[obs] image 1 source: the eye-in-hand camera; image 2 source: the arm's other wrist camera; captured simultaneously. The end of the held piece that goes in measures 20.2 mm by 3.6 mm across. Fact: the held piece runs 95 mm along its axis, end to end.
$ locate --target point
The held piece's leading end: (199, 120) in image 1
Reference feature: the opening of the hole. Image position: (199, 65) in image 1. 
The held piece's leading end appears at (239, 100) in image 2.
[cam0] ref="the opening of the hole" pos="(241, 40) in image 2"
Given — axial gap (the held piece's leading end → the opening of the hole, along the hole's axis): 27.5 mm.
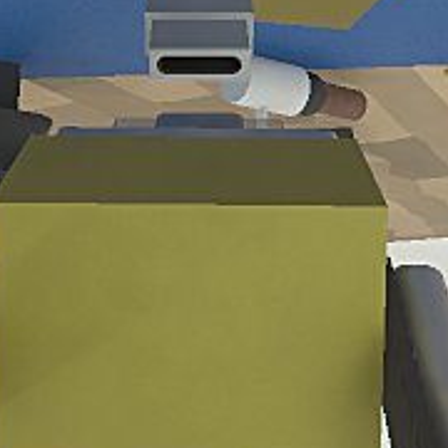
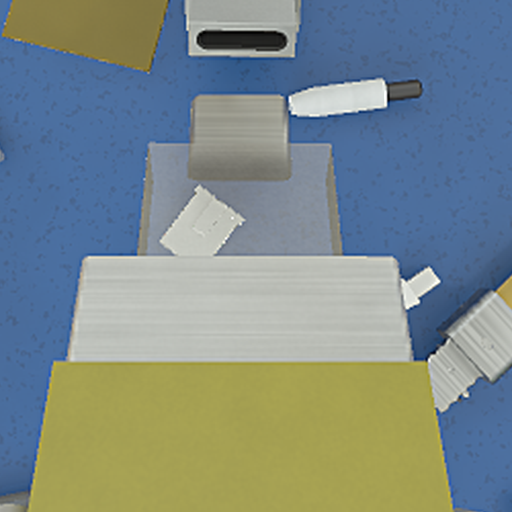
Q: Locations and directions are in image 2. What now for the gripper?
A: Tilt the held piece's tail end 13.1° to the near side, pivoting on its tip. Then push it straight in.
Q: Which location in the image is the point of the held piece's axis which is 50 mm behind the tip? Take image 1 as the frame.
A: (194, 206)
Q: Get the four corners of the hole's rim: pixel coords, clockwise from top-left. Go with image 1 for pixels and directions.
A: (160, 58), (238, 58), (238, 71), (160, 71)
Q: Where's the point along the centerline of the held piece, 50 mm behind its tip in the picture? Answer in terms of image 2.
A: (239, 311)
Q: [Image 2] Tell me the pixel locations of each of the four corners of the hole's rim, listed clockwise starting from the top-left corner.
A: (199, 32), (284, 33), (283, 48), (200, 47)
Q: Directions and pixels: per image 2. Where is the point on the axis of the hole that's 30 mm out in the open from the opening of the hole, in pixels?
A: (239, 106)
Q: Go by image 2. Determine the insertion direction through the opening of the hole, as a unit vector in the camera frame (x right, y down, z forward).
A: [0.01, -0.59, 0.81]
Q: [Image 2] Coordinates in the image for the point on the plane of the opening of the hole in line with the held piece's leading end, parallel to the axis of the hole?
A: (241, 40)
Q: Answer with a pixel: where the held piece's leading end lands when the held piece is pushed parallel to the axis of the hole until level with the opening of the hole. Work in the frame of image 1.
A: (199, 64)
